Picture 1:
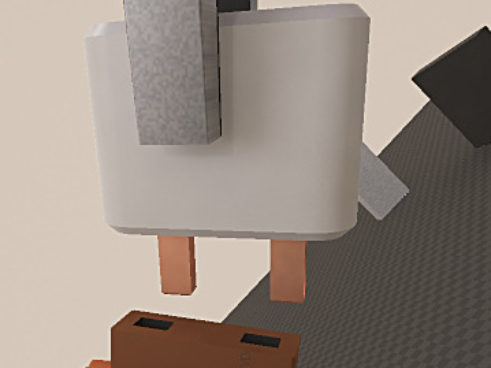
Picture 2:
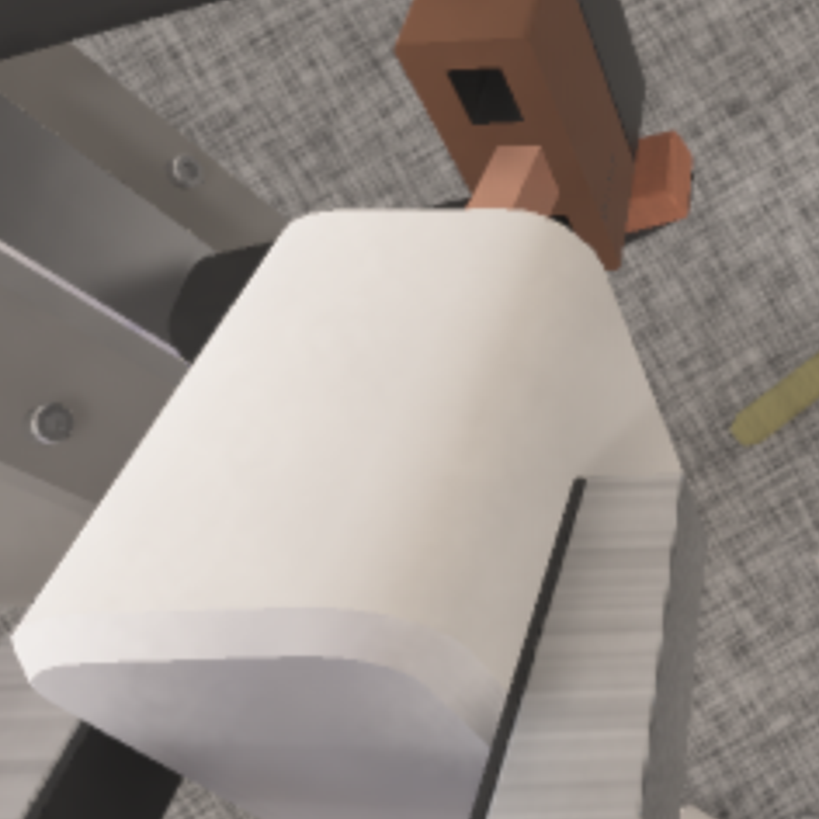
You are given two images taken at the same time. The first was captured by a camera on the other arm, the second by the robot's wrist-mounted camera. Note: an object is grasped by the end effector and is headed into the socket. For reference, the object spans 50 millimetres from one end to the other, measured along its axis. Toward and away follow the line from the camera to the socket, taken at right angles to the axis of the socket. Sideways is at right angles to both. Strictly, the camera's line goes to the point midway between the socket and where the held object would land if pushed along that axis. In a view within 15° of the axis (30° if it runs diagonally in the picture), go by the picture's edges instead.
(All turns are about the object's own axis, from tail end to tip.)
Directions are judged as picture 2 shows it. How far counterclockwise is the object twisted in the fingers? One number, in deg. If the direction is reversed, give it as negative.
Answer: 0
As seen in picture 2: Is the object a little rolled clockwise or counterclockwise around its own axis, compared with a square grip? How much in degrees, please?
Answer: 0 degrees
